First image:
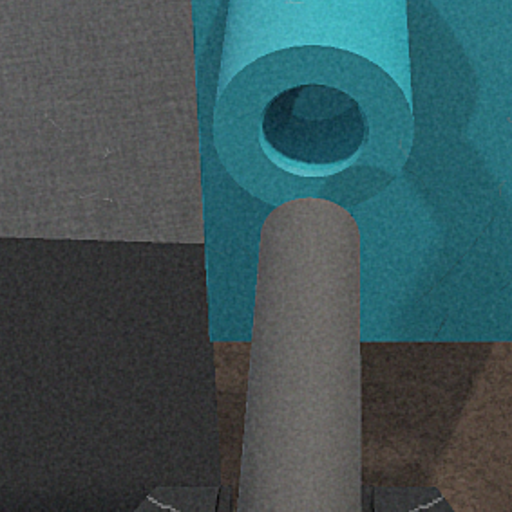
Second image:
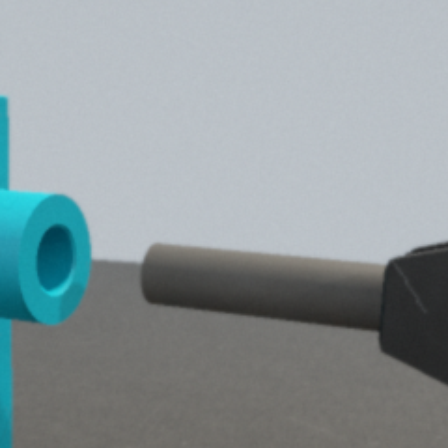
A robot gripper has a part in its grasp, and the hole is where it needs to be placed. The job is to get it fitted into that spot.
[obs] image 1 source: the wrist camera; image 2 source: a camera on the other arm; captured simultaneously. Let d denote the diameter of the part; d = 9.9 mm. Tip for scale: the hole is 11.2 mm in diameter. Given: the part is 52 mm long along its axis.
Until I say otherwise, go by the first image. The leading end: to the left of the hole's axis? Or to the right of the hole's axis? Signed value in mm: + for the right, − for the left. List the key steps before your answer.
Leading end at (310, 238), hole at (313, 131)
Gap along the axis ≈ 18.3 mm
Pushed straight in, it lands at (313, 135)
Its miss has a component of 0.9 px to the right
Scale that way ≈ 9.18 px/mm
Offset = 0.9 / 9.18 = 0.1 mm
Final answer: 0.1

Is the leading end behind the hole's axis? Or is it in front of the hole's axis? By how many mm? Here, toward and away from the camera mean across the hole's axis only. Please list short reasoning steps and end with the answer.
The first image: leading end at (310, 238), hole at (313, 131)
The second image: leading end at (155, 273), hole at (57, 260)
Let g be the gap along the axis, d the offset away from the first image's camera, and s the offset to the right in the first image
s ≈ 0.1 mm
In the first image it looks 10.6 mm out along the axis: 0.55 g + 0.83 d = 10.6
In the second image it looks 15.4 mm out along the axis: 0.84 g + 0.06 d + 0.54 s = 15.4
Solving: g = 18.2 mm, d = 0.7 mm
Final answer: 0.7 mm behind

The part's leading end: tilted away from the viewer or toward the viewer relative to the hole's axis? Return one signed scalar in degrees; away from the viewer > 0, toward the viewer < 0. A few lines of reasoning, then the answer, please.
Leading end at (310, 238)
30 mm back along its center line: (301, 461)
If it were straight, that would be at (302, 460)
The difference has a component of 0.7 px away from the viewer
At about 8.91 px/mm, that's 0.7 / 8.91 = 0.1 mm
Its back end leans asin(0.1 / 30) = 0° that way
Final answer: 0
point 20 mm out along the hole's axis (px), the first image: (309, 244)
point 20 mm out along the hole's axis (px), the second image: (164, 271)
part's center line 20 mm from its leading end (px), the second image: (272, 286)
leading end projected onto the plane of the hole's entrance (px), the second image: (57, 263)

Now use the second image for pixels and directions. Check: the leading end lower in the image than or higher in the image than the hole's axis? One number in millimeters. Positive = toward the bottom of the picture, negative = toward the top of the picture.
0.5

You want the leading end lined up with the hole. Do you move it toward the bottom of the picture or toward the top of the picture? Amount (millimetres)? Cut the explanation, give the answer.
0.5 mm up
